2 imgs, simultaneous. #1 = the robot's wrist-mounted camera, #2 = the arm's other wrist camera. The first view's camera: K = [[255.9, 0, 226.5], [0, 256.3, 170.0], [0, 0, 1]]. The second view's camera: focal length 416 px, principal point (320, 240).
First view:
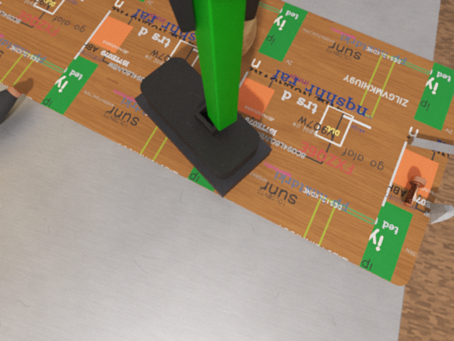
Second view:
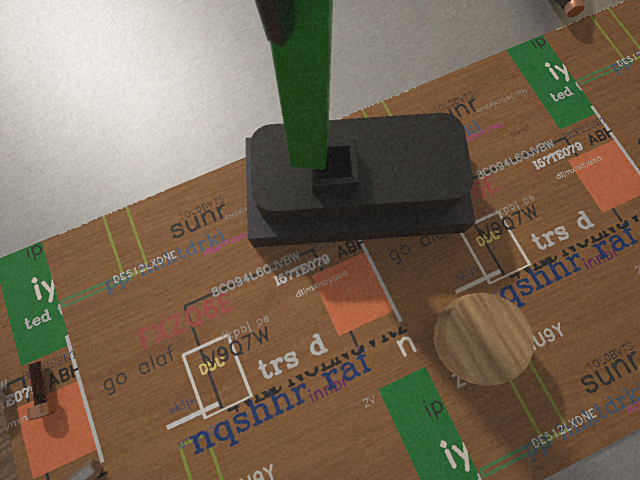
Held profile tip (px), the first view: (222, 117)
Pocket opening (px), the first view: (213, 113)
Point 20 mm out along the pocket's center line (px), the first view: (211, 99)
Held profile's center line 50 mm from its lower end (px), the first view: (220, 72)
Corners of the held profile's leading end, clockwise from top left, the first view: (207, 114), (225, 103), (237, 120), (219, 131)
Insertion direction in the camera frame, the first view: [0.01, 0.23, 0.97]
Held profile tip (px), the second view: (309, 152)
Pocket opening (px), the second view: (333, 162)
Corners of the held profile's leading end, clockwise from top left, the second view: (293, 134), (328, 137), (325, 169), (290, 166)
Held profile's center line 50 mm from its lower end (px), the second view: (305, 79)
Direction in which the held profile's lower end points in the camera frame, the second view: [0.00, 0.25, 0.97]
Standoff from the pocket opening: 10.1 mm
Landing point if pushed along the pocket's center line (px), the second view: (310, 162)
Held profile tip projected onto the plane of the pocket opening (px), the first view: (222, 123)

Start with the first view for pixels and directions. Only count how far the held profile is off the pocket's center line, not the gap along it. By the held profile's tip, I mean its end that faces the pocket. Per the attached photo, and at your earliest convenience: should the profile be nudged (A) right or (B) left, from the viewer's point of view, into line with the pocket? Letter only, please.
B

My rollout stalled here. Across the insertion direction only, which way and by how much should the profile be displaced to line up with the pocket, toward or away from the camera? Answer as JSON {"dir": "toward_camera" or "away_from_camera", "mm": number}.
{"dir": "away_from_camera", "mm": 8.8}

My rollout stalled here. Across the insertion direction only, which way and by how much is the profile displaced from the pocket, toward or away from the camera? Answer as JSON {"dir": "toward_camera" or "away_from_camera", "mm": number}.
{"dir": "toward_camera", "mm": 8.8}

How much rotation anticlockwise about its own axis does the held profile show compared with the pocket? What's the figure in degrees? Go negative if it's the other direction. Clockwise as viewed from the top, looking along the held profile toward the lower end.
-9

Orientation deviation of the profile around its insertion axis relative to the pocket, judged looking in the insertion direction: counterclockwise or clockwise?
clockwise

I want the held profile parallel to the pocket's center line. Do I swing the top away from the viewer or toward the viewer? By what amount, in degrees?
Toward, 1 degree

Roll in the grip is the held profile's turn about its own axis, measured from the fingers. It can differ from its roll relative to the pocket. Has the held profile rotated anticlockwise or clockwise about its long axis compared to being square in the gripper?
Anticlockwise

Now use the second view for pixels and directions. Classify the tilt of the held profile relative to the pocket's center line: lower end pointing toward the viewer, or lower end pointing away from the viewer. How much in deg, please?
Away, 1 degree
